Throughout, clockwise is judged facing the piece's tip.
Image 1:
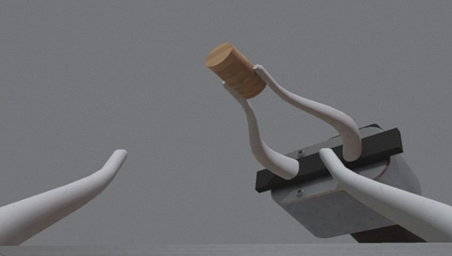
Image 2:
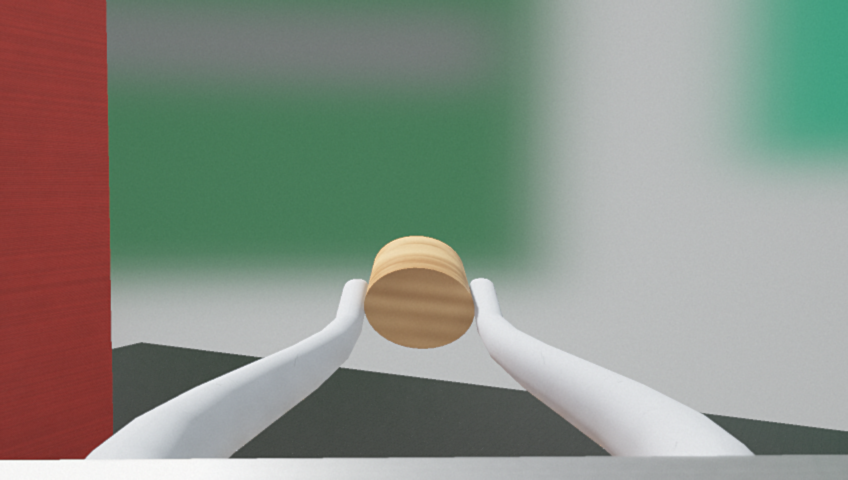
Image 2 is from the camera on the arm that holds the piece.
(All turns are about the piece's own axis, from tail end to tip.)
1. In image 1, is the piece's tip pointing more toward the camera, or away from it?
Toward

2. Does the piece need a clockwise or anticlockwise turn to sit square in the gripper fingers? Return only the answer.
Clockwise
